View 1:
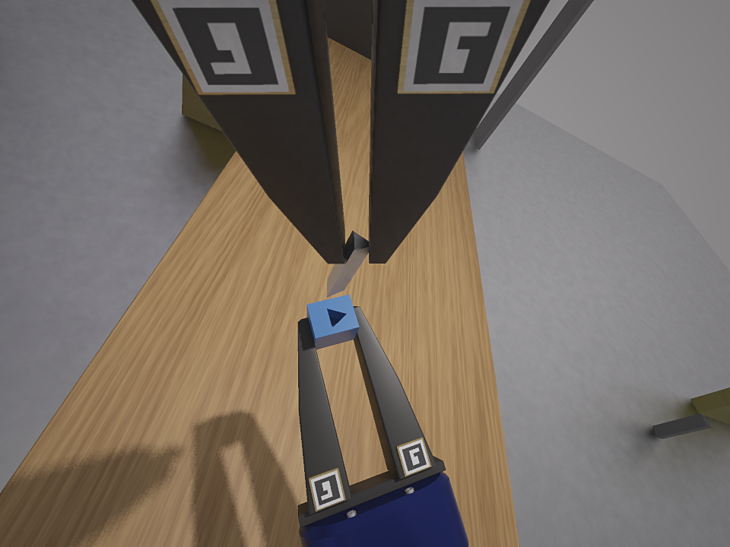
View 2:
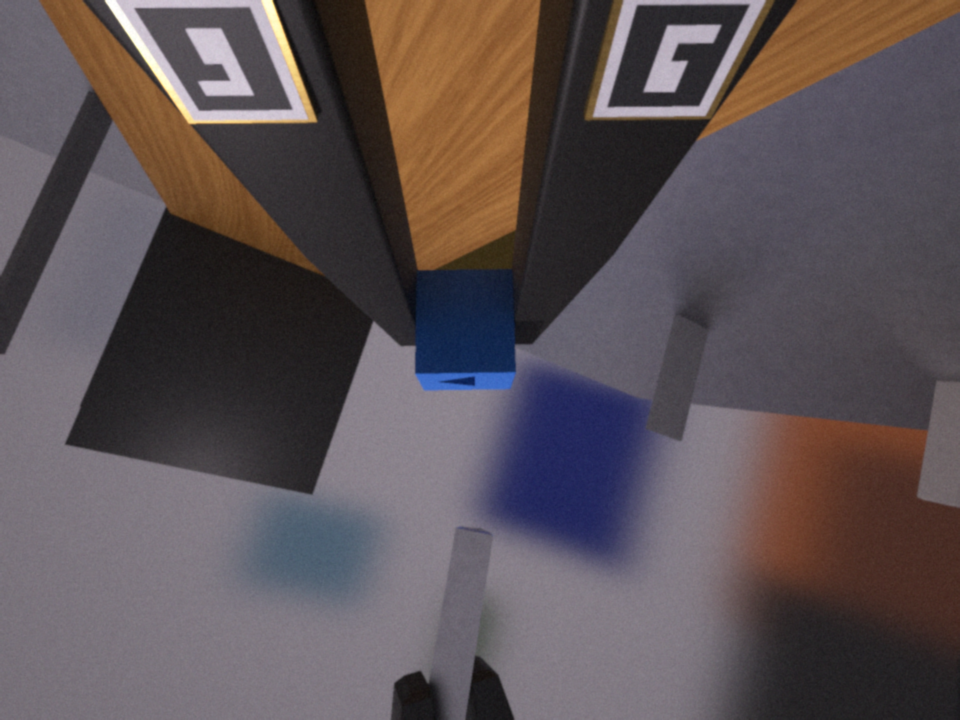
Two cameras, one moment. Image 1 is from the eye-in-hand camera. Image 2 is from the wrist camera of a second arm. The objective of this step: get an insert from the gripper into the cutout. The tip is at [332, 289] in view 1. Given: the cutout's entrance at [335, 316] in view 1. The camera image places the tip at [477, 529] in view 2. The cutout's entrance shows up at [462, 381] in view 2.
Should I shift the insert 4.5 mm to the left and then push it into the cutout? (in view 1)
Not yet. That move goes the wrong way. Swing the insert's back end 10° to the left and 5° toward the viewer, pivoting on its tip. Twist it 17° anticlockwise, as seen from its back end. Shift the insert 4.5 mm to the right. Then guide it straight in.
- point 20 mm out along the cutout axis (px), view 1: [337, 305]
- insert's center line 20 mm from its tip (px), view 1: [342, 271]
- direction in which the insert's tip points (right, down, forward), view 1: [-0.32, 0.45, 0.83]
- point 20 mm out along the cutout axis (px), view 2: [462, 450]
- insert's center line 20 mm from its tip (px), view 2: [464, 608]
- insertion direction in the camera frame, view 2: [-0.02, -0.96, 0.27]
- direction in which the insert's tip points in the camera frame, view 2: [0.17, -0.95, 0.27]
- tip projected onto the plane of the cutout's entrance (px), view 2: [475, 383]
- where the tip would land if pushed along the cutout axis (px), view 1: [328, 314]
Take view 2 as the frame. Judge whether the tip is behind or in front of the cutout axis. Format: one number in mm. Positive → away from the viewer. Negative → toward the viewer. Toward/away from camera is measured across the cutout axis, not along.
2.3
